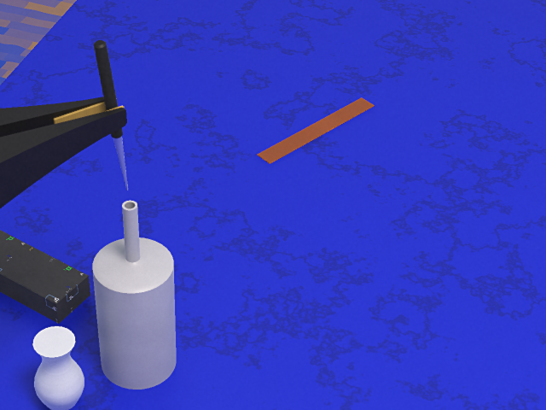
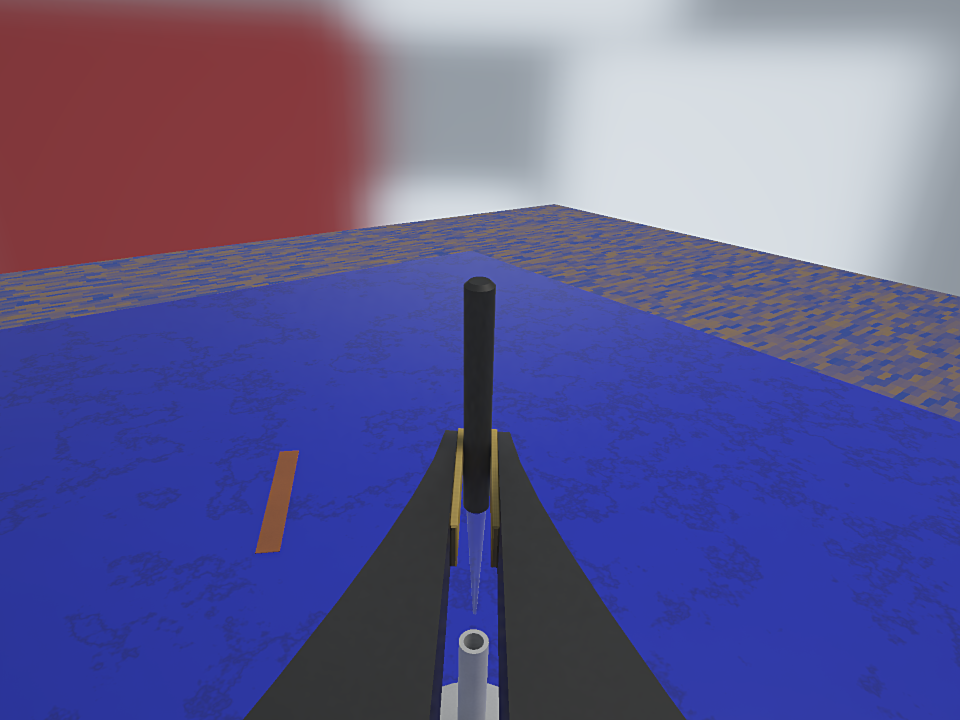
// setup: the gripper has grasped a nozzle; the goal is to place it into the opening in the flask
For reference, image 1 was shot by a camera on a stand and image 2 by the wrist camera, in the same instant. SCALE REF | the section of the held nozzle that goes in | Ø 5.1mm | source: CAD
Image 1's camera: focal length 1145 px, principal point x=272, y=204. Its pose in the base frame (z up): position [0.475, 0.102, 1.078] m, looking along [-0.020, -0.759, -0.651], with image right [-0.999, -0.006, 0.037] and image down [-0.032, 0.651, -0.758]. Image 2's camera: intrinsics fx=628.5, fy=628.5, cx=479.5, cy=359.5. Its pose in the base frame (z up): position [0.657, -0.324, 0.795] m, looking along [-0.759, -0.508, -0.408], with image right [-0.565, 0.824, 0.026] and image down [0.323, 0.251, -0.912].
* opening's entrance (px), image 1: x=129, y=205
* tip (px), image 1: x=127, y=189
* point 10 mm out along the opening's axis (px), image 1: x=129, y=192
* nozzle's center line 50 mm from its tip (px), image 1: x=114, y=121
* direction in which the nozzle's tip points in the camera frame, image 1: [0.05, 0.73, 0.69]
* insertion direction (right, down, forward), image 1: [-0.04, 0.76, 0.65]
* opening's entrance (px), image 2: x=473, y=641
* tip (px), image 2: x=474, y=613
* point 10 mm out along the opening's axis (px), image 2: x=474, y=615
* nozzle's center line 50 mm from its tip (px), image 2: x=476, y=477
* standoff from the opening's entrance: 12 mm
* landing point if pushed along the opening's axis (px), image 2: x=473, y=643
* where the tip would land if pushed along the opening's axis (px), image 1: x=128, y=205
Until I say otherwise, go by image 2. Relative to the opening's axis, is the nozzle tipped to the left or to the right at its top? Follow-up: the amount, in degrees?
left, 1°
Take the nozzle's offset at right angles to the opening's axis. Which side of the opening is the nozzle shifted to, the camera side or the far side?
The camera side, 1 mm.
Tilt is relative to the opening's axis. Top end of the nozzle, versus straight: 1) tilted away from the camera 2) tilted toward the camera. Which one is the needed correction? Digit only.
1
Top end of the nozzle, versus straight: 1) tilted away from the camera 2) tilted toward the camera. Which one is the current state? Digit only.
2
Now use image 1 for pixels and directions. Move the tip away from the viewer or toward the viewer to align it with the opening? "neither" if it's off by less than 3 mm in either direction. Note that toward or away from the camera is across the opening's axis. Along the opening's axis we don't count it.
neither
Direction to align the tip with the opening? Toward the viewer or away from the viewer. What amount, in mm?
0 mm
